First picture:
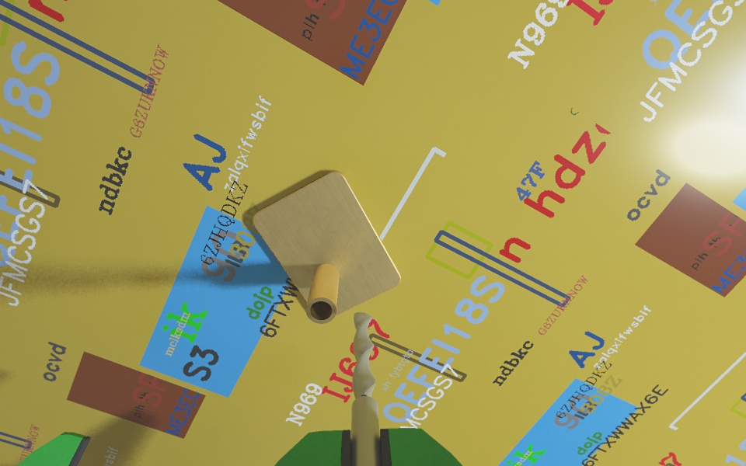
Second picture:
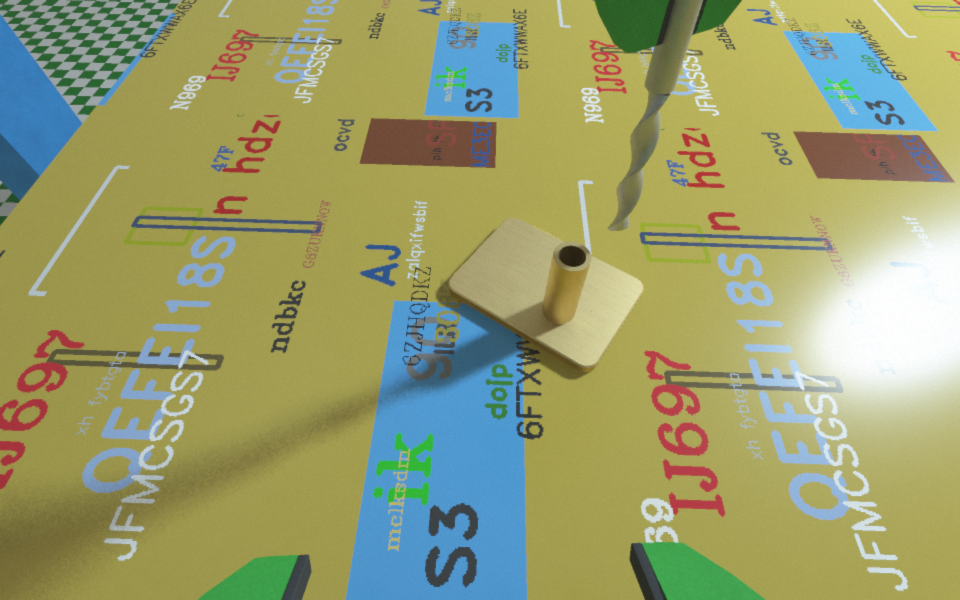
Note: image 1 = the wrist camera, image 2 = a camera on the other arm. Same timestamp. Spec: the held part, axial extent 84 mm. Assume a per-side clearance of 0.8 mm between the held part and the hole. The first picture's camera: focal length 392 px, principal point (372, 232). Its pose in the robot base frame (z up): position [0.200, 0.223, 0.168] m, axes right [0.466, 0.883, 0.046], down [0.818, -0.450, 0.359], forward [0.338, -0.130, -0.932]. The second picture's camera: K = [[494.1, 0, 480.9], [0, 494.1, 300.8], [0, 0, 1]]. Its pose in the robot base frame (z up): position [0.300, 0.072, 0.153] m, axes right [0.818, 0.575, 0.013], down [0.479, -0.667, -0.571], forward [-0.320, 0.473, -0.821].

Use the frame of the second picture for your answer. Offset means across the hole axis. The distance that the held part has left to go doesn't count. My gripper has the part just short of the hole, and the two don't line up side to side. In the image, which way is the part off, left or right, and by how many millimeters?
Right, 11.0 mm
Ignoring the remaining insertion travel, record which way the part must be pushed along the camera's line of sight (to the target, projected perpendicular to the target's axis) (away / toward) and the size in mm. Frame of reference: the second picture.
Toward, 12.1 mm
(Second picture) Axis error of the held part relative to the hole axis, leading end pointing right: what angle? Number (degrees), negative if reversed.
2
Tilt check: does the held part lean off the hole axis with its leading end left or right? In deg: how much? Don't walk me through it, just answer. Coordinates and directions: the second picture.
Right, 2°
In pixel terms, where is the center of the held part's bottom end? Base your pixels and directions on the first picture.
(362, 316)
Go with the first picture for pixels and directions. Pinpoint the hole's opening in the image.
(321, 310)
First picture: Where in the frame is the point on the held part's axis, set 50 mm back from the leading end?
(365, 415)
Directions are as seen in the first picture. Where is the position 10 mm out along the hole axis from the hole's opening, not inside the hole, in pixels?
(319, 325)
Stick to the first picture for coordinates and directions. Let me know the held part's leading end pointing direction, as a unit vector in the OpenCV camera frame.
[-0.03, -0.32, 0.95]
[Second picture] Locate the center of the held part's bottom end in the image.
(618, 227)
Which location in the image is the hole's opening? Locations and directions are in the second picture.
(572, 256)
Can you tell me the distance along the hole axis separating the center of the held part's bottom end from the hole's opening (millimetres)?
5.0 mm
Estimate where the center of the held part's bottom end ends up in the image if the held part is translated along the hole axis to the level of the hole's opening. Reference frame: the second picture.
(614, 238)
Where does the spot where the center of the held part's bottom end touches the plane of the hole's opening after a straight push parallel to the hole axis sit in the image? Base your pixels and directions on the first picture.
(362, 309)
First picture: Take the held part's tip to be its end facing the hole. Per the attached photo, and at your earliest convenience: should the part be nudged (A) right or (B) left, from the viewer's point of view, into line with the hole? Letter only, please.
B
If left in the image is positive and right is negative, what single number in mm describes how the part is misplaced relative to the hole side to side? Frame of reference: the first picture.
-16.3 mm
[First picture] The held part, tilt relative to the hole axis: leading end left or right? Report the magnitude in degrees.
Right, 1°
